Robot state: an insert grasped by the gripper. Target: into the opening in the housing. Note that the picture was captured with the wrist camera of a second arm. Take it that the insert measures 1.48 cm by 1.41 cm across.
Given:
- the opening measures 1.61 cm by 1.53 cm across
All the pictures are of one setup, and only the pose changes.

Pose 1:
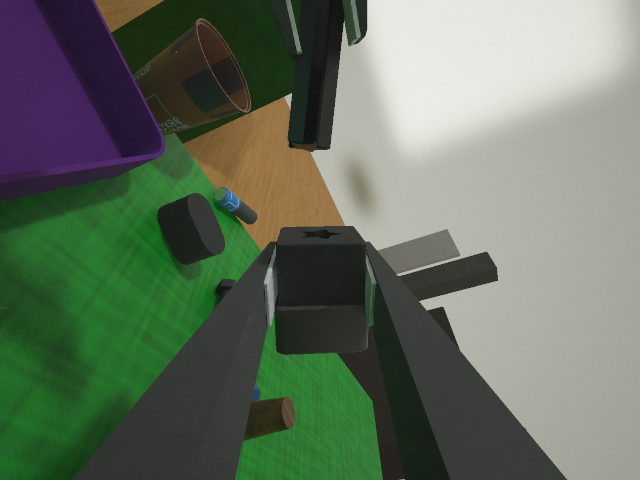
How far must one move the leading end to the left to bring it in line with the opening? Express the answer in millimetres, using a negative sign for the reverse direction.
-4

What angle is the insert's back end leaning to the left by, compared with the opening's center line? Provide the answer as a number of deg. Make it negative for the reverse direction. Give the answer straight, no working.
-7

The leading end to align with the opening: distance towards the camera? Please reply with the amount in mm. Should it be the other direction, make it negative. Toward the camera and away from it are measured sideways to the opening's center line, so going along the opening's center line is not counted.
-2

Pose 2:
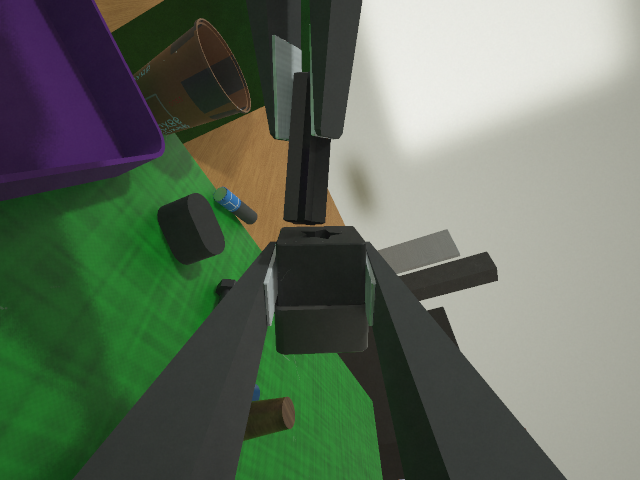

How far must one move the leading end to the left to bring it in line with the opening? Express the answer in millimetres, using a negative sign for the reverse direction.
-5

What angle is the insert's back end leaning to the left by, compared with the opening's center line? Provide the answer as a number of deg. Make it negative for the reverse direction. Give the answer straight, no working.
-5

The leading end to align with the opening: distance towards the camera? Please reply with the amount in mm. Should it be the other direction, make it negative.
0

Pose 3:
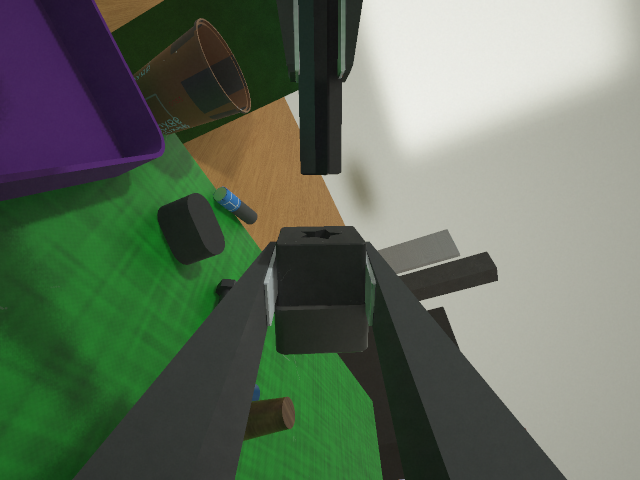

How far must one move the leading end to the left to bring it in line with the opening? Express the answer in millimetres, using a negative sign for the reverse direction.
0

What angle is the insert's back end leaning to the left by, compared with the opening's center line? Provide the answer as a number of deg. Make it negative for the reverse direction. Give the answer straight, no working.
0

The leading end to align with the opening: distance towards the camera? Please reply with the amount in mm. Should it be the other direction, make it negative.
0

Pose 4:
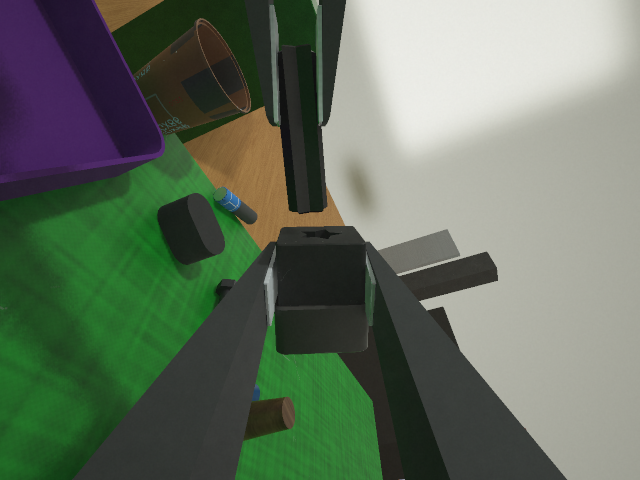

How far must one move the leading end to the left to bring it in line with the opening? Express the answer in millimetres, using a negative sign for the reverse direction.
-4

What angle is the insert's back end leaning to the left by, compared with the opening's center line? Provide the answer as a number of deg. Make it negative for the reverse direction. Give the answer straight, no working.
+4

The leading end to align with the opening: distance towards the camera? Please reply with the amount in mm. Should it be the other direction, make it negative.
+6

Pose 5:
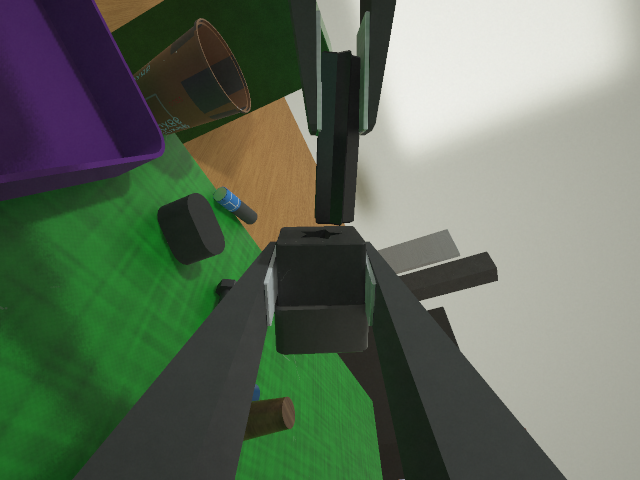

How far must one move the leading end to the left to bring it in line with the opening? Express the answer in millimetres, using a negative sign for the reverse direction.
+5

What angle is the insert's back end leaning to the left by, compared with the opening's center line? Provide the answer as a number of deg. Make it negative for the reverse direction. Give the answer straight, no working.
-3

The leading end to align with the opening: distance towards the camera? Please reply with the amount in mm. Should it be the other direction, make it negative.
+1

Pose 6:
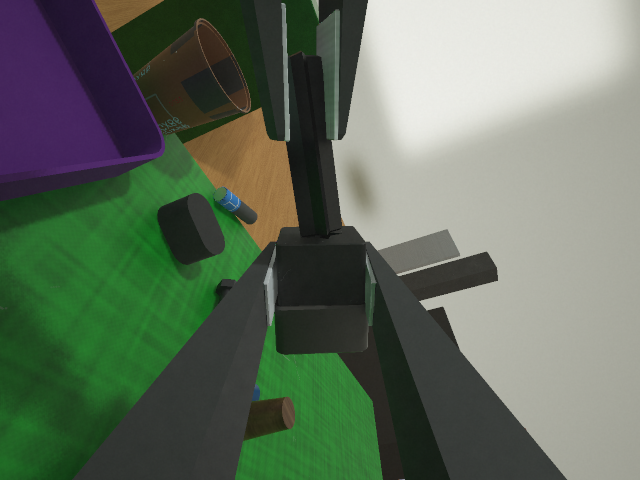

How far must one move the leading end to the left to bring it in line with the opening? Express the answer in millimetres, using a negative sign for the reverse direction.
0

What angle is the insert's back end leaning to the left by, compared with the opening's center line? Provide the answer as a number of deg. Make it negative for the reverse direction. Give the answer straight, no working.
+7

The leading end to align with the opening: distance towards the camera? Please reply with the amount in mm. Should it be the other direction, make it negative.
-7

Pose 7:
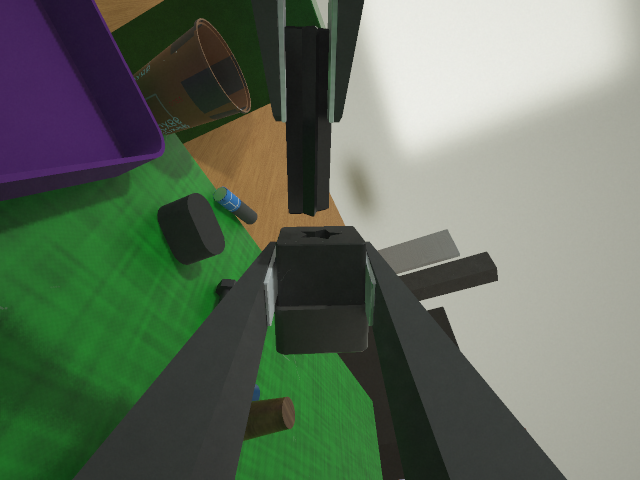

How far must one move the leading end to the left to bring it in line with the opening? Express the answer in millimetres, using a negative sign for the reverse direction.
-4

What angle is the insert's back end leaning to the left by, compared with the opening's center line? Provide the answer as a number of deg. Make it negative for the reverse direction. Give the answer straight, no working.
-1

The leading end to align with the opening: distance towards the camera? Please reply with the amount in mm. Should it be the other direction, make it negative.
0

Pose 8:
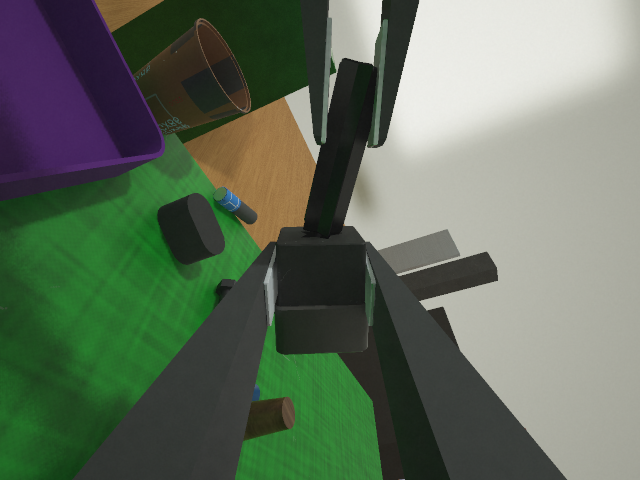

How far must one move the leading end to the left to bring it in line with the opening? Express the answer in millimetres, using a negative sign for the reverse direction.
0

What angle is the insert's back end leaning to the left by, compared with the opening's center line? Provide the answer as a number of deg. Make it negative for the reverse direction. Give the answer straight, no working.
-14

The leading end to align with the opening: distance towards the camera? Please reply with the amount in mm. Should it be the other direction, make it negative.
0
